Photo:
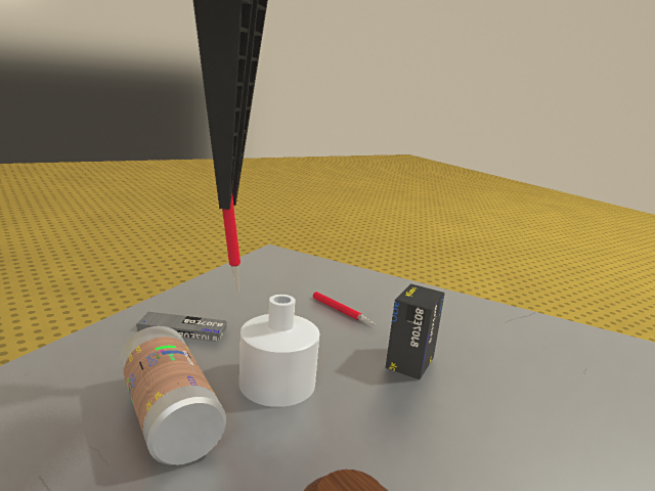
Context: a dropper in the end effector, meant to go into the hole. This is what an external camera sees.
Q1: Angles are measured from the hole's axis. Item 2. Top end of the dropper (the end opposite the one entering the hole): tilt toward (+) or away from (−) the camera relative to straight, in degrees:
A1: -4°
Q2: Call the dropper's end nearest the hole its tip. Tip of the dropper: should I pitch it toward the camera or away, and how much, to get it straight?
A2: Away, 4°
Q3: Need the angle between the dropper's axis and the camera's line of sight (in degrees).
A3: 71
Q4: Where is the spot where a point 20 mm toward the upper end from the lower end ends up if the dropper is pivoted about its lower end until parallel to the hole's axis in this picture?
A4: (239, 259)
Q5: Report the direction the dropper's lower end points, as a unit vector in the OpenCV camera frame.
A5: [0.07, 0.96, 0.27]
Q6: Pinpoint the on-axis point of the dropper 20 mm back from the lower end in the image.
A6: (234, 259)
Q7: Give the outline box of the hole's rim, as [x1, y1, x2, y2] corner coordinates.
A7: [273, 296, 291, 303]
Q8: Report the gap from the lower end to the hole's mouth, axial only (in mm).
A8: 4.9
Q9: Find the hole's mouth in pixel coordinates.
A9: (282, 299)
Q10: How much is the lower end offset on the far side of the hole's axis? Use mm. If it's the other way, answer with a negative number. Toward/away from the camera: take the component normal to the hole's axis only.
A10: -0.8
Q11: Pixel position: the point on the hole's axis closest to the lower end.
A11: (282, 292)
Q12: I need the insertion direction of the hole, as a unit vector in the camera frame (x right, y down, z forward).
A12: [-0.09, 0.94, 0.32]
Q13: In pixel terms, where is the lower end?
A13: (238, 291)
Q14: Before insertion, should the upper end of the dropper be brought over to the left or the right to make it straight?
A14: right
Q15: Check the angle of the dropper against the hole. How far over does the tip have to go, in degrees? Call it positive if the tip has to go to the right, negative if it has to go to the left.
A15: -8°
